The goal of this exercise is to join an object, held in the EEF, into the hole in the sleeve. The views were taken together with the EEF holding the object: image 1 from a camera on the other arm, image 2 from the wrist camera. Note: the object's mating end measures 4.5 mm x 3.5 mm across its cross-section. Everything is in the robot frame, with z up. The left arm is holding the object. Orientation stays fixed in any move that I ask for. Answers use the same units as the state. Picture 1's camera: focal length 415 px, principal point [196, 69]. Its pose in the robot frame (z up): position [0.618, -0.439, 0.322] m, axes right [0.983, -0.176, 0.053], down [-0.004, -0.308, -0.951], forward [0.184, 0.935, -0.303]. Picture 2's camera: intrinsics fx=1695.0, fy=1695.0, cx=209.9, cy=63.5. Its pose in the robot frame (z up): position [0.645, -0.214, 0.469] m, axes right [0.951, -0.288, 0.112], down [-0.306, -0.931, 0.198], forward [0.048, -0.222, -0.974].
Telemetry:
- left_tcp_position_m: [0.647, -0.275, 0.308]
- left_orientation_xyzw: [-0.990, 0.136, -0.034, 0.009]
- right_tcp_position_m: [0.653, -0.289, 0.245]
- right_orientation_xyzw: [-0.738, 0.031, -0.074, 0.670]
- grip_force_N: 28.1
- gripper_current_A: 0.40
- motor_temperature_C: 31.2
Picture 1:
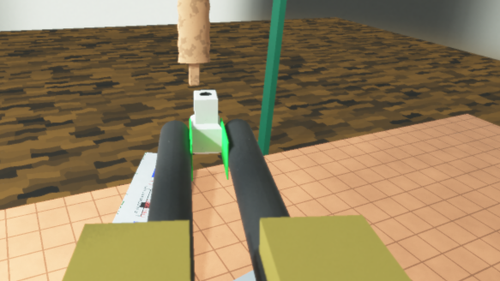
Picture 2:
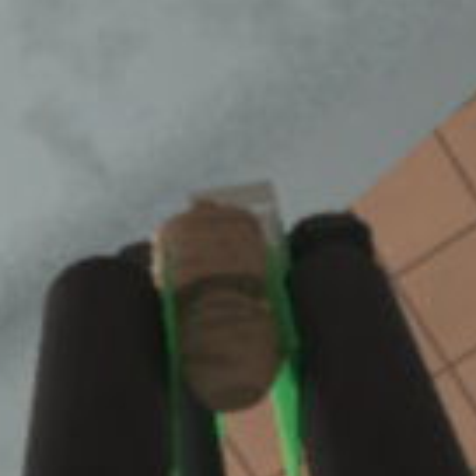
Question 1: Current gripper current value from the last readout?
0.40 A
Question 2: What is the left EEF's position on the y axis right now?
-0.275 m
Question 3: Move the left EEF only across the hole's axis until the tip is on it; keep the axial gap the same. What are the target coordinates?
[0.650, -0.285, 0.308]
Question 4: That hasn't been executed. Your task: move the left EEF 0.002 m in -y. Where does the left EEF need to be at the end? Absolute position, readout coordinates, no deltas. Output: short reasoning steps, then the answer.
Now at [0.647, -0.275, 0.308]
Move by [0.000, -0.002, 0.000]
x: 0.647 + 0.000 = 0.647
y: -0.275 - 0.002 = -0.277
z: 0.308 + 0.000 = 0.308
Final answer: [0.647, -0.277, 0.308]
